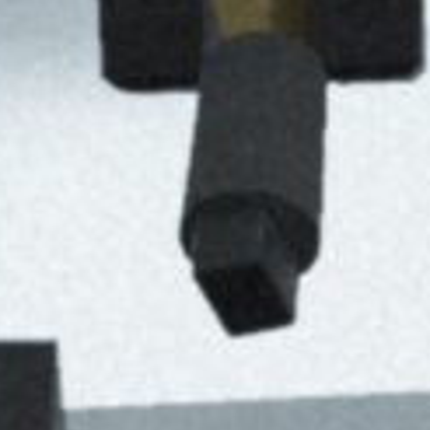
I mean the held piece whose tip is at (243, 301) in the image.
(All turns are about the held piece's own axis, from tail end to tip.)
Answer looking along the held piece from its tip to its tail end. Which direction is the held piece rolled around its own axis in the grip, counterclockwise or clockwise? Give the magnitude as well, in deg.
14° counterclockwise
